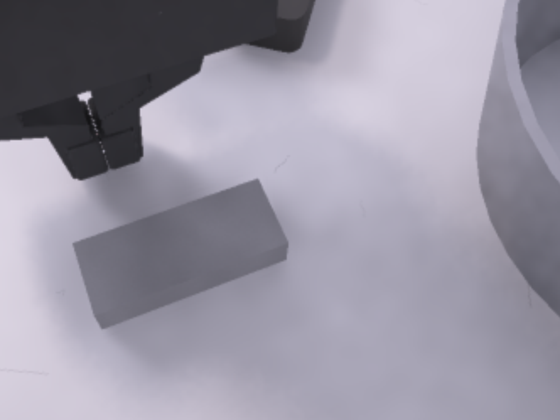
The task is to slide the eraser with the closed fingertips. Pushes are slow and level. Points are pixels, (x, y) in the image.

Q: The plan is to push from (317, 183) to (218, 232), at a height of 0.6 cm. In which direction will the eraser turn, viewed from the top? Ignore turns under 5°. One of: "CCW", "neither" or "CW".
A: neither
